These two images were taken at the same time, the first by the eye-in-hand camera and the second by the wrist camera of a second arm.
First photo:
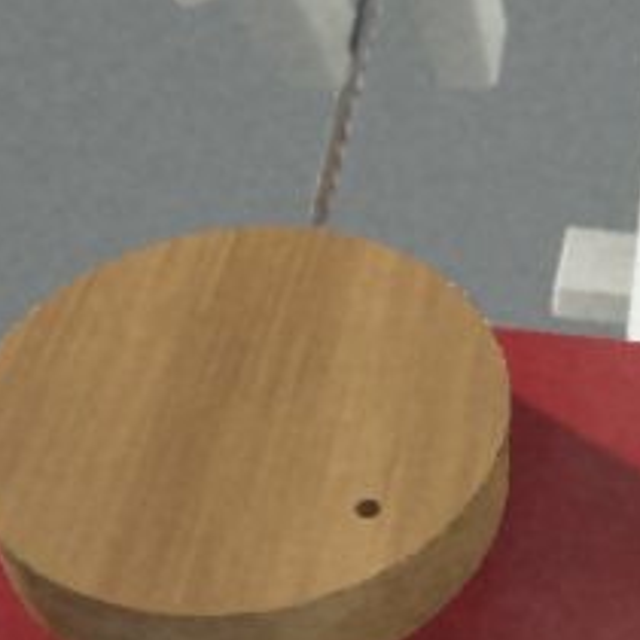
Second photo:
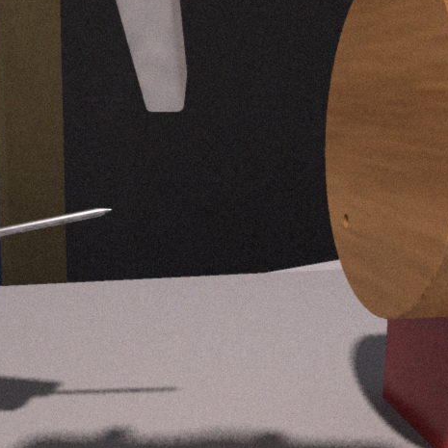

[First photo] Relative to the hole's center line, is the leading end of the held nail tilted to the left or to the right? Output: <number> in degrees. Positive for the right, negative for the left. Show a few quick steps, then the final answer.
Leading end at (315, 228)
30 mm back along its center line: (346, 100)
If it were straight, that would be at (293, 33)
The difference has a component of 45.2 px to the right
At about 9.62 px/mm, that's 45.2 / 9.62 = 4.7 mm
Its back end leans asin(4.7 / 30) = 9° that way, so its leading end points to the left
=> -9

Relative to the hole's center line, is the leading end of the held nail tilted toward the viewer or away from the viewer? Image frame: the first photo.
away

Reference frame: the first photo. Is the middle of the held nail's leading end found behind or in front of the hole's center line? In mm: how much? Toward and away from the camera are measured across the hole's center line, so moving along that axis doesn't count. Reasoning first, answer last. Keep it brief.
The first photo: leading end at (315, 228), hole at (367, 508)
The second photo: leading end at (111, 209), hole at (345, 220)
Let g be the gap along the axis, d the offset away from the first photo's camera, and s the offset to the right in the first photo
s ≈ -3.1 mm
In the first photo it looks 36.6 mm out along the axis: 0.58 g + 0.82 d + 0.01 s = 36.6
In the second photo it looks 58.0 mm out along the axis: 0.94 g - 0.33 d - 0.04 s = 58.0
Solving: g = 61.9 mm, d = 0.9 mm
=> behind, 0.9 mm

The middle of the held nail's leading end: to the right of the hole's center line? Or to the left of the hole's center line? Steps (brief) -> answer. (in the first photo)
Leading end at (315, 228), hole at (367, 508)
Gap along the axis ≈ 61.8 mm
Pushed straight in, it lands at (347, 505)
Its miss has a component of 20.2 px to the left
Scale that way ≈ 6.56 px/mm
Offset = 20.2 / 6.56 = 3.1 mm
=> left

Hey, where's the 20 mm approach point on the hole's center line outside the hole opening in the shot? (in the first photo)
(360, 433)

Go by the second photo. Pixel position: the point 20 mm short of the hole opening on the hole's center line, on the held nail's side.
(274, 221)

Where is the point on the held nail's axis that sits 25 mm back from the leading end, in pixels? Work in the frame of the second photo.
(13, 229)

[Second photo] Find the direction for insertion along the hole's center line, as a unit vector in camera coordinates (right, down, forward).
[0.96, -0.02, 0.29]

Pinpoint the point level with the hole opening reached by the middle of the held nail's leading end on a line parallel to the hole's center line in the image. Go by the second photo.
(347, 208)

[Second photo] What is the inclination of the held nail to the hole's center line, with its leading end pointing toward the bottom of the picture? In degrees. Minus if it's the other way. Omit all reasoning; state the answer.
-11

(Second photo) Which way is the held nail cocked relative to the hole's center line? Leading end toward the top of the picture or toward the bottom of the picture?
up

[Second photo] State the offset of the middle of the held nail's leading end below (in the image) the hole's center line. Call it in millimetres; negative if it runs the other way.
-3.2

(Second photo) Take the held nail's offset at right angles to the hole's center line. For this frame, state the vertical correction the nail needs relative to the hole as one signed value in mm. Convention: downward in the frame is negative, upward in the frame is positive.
-3.2 mm

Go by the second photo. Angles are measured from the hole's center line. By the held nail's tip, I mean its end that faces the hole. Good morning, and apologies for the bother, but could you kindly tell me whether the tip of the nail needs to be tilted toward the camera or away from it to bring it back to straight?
Away

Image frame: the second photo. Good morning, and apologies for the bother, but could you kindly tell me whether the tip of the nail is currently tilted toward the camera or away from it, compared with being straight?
Toward
